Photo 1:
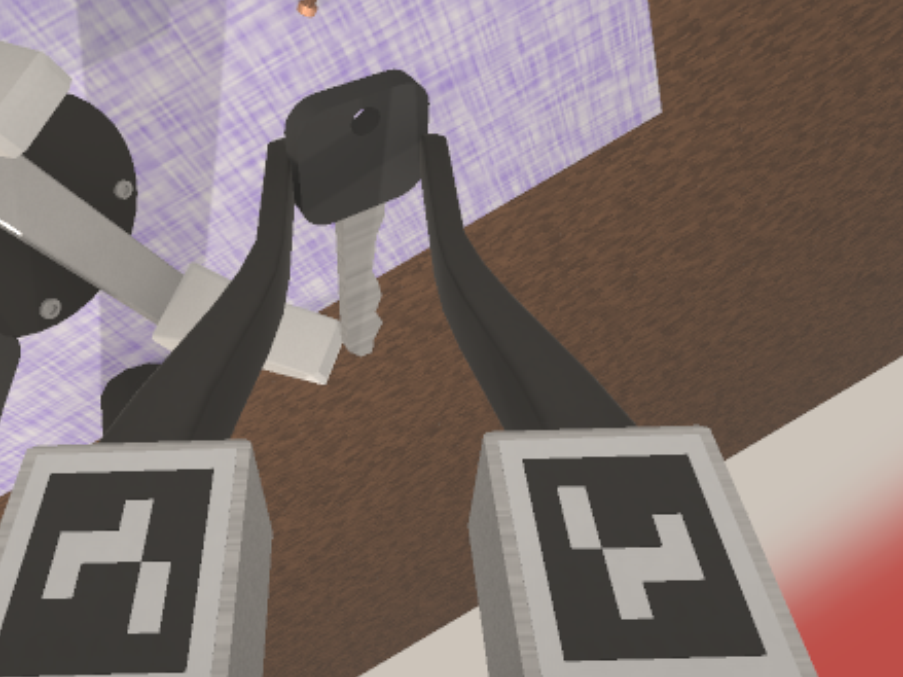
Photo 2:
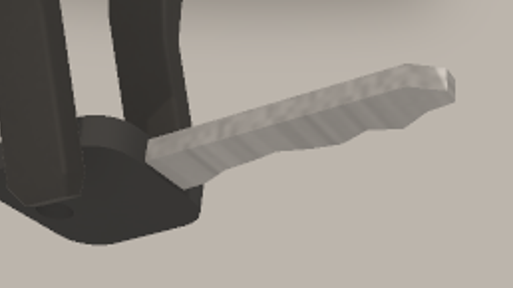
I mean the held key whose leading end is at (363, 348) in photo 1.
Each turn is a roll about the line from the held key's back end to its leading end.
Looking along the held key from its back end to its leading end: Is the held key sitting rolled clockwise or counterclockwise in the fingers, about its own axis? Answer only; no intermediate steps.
counterclockwise
